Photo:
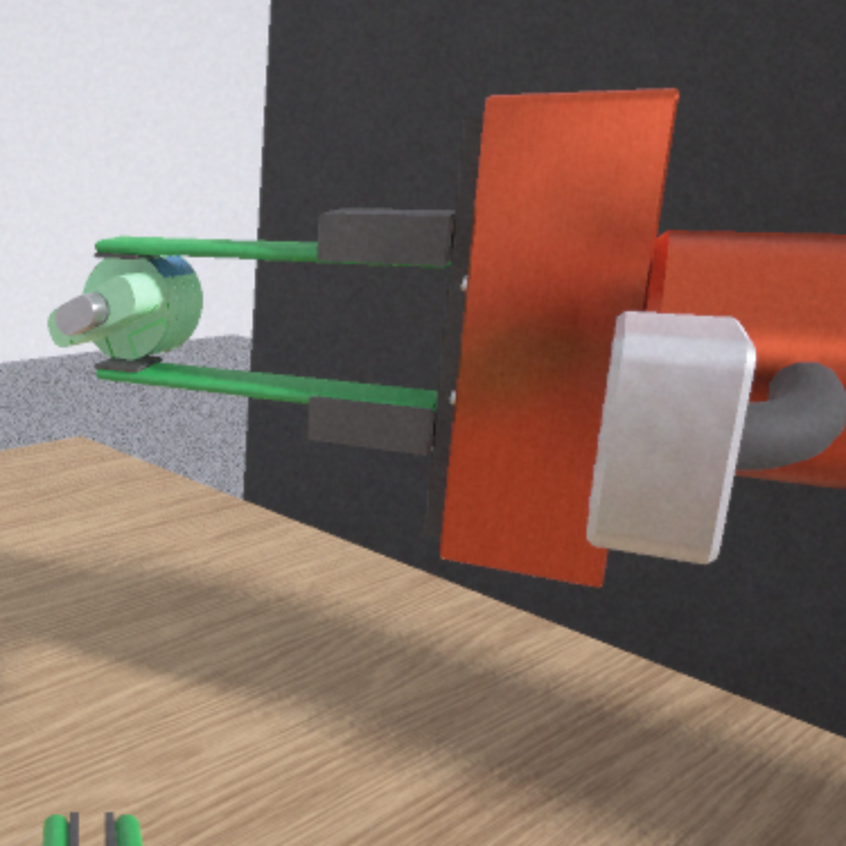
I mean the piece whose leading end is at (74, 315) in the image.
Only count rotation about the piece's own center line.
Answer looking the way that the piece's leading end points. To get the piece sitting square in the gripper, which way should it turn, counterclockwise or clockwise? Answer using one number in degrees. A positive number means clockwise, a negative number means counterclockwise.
-26
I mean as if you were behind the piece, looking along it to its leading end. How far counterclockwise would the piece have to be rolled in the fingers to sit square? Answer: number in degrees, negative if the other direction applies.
26
